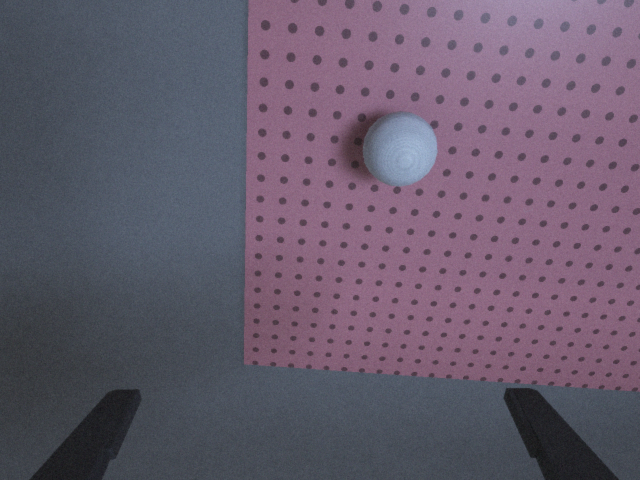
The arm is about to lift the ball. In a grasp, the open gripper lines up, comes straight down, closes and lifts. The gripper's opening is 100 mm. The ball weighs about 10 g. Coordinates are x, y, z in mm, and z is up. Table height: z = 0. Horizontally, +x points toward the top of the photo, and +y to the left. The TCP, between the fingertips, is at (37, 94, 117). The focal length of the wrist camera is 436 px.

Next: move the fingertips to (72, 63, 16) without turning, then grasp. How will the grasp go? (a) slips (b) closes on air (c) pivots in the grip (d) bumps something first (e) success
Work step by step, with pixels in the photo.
Open fingertips: (279, 155) and (508, 154)
Their height above the table: 16 mm
Way in: clear.
The fingers overlap it by 15 mm from their tips.
Width at the pads: 31 mm
Once gripped, the pads press on it about 10° from head-on.
Weight: about 10 g
Center of mass: (399, 149), 2 mm horizontally from the middle of where it's gripped
The pads can hold that.
Answer: e
